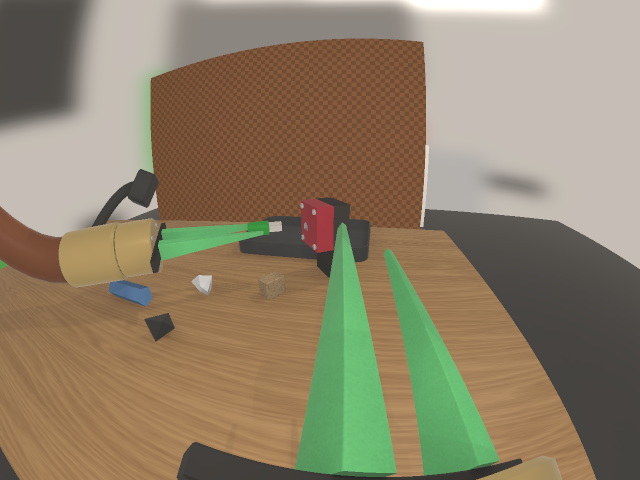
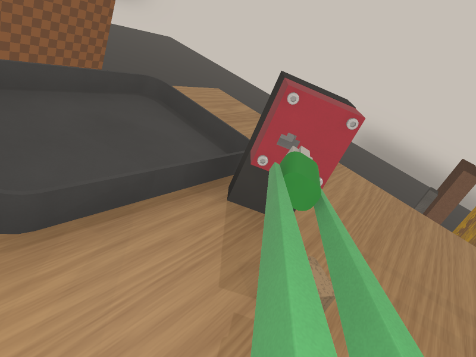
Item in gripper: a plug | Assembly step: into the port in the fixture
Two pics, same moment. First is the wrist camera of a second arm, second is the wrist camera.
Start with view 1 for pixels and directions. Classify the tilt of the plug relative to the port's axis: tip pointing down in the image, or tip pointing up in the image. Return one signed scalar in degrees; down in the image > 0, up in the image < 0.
3
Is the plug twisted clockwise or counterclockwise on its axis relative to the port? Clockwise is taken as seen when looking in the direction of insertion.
clockwise
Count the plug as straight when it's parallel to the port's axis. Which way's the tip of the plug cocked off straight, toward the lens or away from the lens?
Toward
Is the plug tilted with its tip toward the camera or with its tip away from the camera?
It's tilted 9° with its tip toward the camera.
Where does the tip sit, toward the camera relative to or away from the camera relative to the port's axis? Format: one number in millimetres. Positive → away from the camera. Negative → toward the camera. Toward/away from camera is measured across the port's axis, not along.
-1.4
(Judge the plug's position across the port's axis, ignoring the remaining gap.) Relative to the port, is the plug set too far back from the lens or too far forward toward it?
Too far forward toward the lens, 1.4 mm.
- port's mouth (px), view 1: [305, 226]
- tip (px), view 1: [281, 226]
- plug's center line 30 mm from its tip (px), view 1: [255, 228]
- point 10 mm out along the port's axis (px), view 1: [298, 228]
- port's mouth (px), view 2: [288, 142]
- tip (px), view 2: [298, 156]
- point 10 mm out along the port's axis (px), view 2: [290, 149]
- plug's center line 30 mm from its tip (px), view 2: [298, 182]
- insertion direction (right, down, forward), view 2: [0.03, -0.47, 0.88]
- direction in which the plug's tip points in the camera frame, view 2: [0.18, -0.41, 0.89]
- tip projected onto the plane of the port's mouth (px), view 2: [291, 135]
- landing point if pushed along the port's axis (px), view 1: [305, 222]
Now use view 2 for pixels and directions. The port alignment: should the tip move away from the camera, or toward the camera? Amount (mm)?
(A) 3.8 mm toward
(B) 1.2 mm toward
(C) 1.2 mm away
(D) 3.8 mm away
D
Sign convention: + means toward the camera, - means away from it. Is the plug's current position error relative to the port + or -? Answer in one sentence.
The error is +.
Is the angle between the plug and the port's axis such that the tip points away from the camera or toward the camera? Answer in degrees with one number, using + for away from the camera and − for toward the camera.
6
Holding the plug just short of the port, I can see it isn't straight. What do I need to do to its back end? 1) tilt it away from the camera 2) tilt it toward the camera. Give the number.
1
